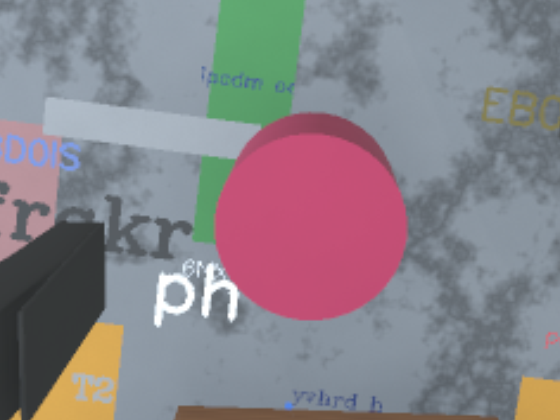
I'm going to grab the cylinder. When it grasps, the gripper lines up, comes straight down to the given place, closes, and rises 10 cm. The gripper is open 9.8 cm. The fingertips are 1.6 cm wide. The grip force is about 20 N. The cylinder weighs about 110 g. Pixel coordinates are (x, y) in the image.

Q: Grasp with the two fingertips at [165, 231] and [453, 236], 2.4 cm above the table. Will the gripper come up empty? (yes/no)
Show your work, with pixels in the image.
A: Way in: clear.
The fingers overlap it by 1.6 cm from their tips.
Width at the pads: 6.0 cm
Once gripped, the pads press on it head-on.
Weight: about 110 g
Center of mass: [311, 210], 0.7 cm horizontally from the middle of where it's gripped
The pads can hold that.
Answer: no
